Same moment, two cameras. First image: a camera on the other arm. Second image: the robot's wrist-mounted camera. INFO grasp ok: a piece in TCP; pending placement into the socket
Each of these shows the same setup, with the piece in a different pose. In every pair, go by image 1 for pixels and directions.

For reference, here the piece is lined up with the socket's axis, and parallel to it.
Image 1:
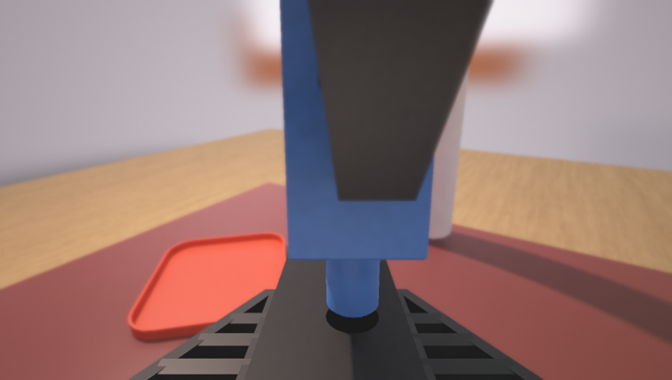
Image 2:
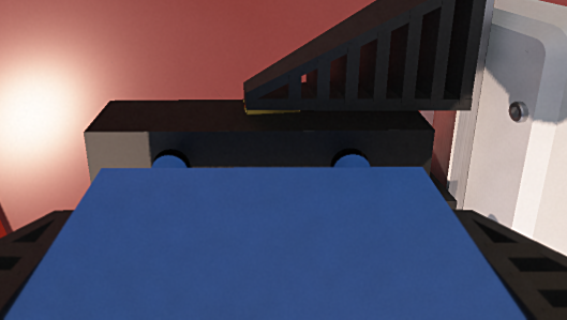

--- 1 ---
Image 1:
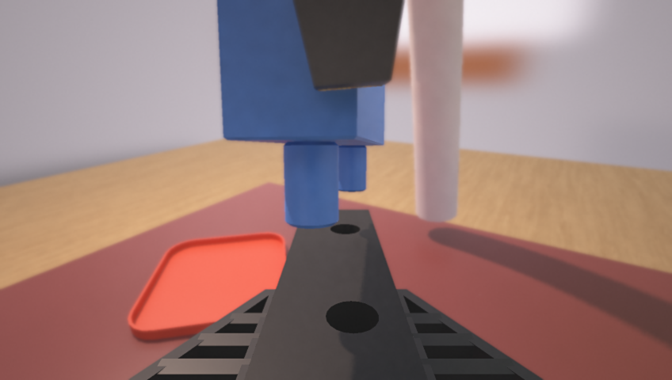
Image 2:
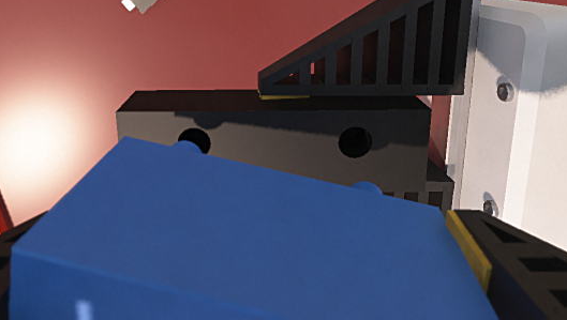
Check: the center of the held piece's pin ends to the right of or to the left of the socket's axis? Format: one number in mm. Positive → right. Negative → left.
-2.5

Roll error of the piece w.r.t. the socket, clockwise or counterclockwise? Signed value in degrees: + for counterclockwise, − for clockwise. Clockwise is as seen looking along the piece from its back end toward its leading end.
-11

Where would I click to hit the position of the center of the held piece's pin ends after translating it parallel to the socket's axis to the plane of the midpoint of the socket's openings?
(337, 259)

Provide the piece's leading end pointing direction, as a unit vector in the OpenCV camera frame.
[0.00, 0.99, 0.12]

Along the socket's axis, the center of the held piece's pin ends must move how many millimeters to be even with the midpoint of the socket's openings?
14.3 mm

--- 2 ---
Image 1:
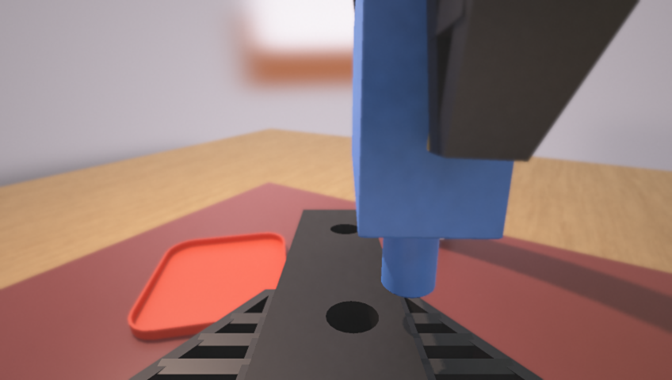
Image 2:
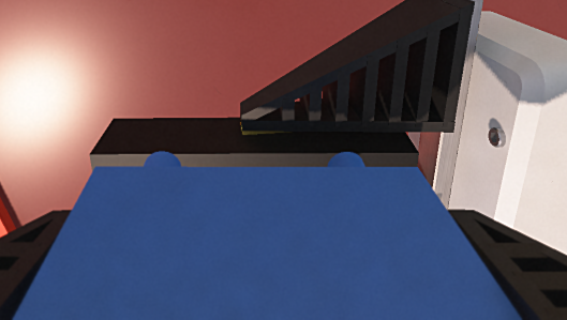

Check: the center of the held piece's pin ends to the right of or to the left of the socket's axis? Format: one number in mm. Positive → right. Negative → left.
10.0

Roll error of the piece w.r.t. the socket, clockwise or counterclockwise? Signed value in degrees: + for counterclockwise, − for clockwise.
-2

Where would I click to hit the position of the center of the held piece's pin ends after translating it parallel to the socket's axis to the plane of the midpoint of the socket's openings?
(389, 260)

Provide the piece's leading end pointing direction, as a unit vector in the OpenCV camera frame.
[0.00, 0.96, 0.27]

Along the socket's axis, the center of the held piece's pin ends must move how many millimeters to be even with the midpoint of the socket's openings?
6.8 mm

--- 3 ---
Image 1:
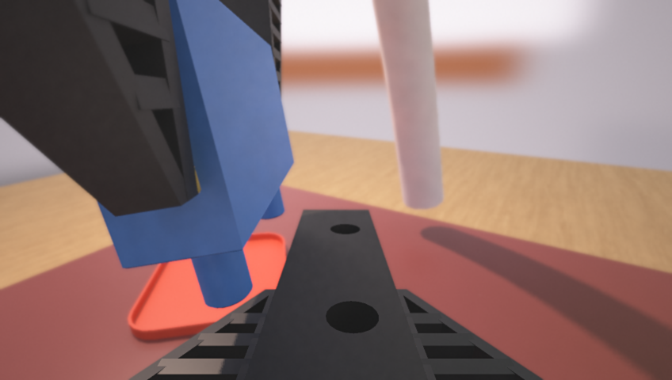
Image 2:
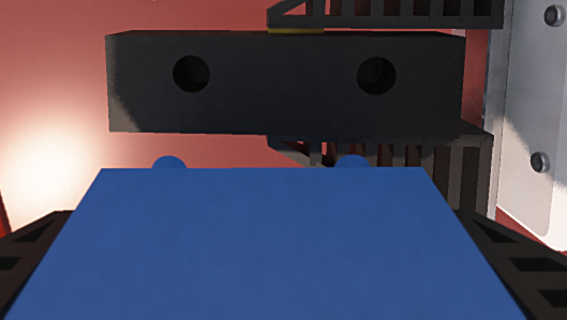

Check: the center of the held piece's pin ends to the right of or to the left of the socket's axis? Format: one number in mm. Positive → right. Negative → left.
-22.3

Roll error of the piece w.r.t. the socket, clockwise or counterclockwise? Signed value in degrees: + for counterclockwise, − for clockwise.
1

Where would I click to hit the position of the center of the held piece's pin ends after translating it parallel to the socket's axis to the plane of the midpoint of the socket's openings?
(256, 251)

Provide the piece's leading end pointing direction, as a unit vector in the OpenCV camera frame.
[0.16, 0.95, 0.27]

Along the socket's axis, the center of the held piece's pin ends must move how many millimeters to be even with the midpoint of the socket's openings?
1.8 mm

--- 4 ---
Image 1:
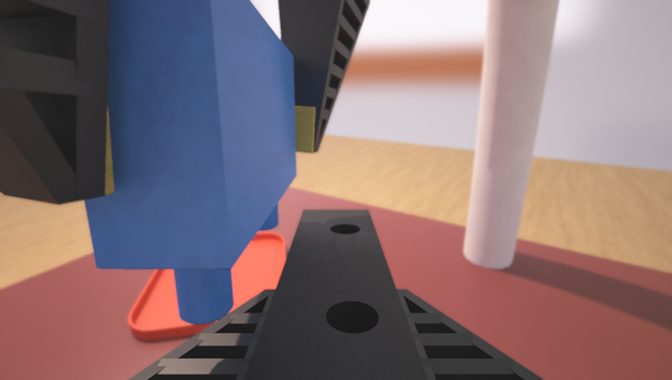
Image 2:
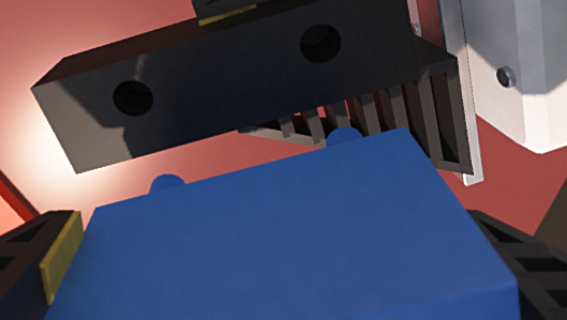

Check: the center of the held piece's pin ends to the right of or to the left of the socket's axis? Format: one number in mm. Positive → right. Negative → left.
-24.7

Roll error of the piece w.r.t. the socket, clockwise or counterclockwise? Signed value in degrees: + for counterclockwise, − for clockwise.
-1

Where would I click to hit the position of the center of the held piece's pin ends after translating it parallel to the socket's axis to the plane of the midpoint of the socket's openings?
(243, 259)

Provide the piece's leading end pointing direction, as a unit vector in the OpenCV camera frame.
[0.00, 0.97, 0.23]

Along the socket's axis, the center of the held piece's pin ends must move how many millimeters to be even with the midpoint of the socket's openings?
0.7 mm

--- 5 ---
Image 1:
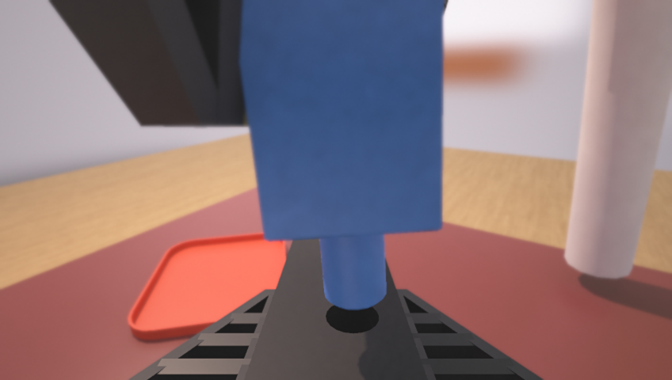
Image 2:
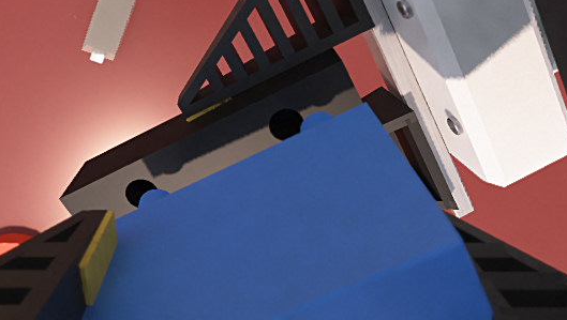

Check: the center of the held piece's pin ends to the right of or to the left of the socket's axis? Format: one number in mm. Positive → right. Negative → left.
0.6

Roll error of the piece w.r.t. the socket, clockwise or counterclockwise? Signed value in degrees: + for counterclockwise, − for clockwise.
-1

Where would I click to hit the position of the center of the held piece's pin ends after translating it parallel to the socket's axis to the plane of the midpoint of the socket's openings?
(350, 275)

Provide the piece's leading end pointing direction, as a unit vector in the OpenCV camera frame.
[0.07, 0.97, 0.24]

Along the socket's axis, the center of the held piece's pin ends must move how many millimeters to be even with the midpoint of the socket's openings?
9.3 mm
